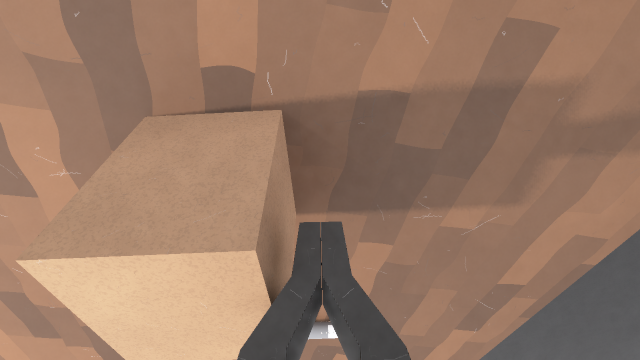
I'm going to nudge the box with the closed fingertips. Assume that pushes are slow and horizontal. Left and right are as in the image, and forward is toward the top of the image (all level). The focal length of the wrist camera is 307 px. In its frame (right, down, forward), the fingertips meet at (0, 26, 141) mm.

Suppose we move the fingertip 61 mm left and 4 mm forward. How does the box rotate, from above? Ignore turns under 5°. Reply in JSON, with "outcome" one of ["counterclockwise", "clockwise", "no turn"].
{"outcome": "counterclockwise"}

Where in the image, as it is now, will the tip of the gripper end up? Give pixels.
(184, 233)

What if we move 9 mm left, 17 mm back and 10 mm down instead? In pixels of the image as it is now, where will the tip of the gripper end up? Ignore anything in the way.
(303, 244)

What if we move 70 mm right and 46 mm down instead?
(440, 173)

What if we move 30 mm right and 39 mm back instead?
(376, 284)

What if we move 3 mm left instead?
(315, 237)
